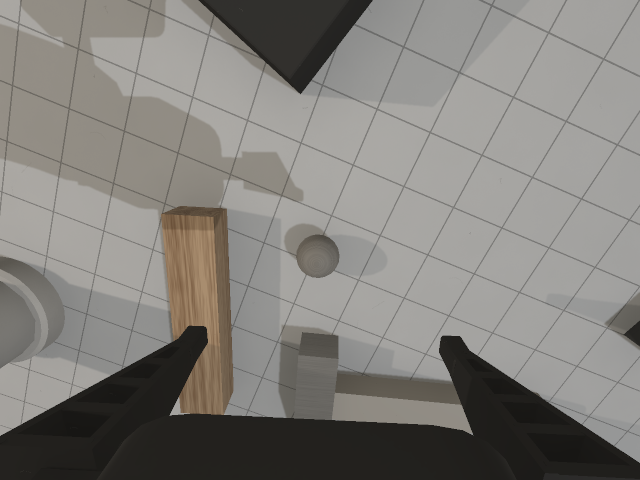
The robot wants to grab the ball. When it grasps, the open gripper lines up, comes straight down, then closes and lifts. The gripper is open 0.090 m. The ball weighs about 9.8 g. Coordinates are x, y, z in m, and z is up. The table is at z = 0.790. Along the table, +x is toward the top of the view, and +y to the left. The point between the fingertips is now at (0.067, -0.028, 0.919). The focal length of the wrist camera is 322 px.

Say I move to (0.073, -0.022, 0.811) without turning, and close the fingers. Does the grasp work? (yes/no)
no

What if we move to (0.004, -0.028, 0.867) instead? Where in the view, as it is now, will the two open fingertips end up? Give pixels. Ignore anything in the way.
(250, 377) and (400, 384)

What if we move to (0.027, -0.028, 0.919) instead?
(217, 415) and (429, 425)

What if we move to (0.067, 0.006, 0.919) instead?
(122, 332) and (349, 341)

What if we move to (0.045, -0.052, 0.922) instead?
(270, 388) and (498, 399)

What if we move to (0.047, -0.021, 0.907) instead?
(207, 358) and (411, 366)

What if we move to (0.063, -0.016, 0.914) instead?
(185, 336) and (404, 345)

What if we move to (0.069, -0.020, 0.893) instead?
(212, 298) and (405, 305)

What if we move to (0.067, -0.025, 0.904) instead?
(213, 315) and (420, 322)
